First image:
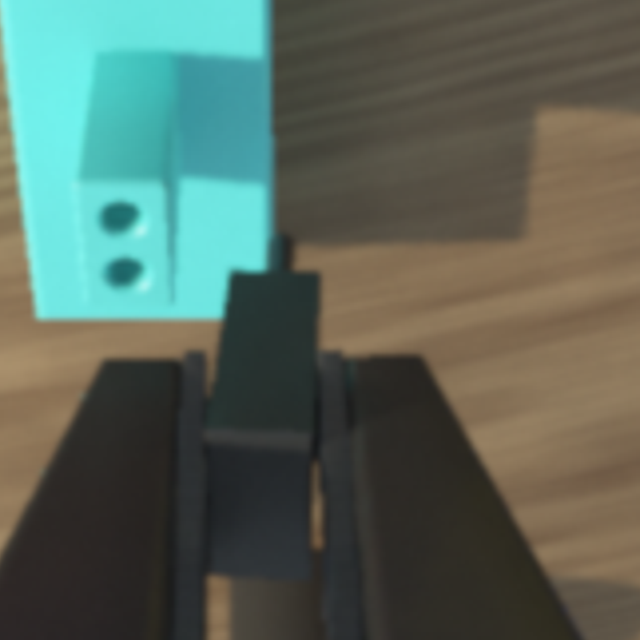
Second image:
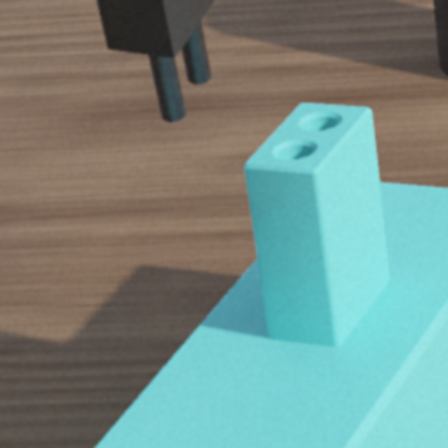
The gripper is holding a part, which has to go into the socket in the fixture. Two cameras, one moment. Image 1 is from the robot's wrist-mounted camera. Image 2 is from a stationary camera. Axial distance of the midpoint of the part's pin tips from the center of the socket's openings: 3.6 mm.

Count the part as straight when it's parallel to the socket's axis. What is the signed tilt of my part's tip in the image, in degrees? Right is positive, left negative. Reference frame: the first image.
4°
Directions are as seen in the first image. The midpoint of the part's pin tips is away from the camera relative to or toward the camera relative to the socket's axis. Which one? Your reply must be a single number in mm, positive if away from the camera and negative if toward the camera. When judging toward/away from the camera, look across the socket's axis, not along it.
0.2
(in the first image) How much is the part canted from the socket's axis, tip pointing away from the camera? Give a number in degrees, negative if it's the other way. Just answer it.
11
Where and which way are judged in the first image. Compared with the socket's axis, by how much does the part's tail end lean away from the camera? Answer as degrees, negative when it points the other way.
-11
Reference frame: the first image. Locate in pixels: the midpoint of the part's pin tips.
[281, 277]
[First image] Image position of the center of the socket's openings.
[124, 248]
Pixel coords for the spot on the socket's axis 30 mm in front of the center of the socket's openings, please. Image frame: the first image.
[106, 457]
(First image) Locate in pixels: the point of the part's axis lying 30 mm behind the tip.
[264, 450]
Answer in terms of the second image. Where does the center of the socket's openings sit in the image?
[308, 135]
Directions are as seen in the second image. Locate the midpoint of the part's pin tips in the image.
[186, 95]
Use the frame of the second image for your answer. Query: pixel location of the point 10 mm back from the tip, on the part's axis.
[173, 29]
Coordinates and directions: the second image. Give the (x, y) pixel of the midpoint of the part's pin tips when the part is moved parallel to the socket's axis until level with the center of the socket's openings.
[191, 121]
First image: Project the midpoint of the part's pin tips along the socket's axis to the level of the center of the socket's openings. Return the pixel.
[280, 255]
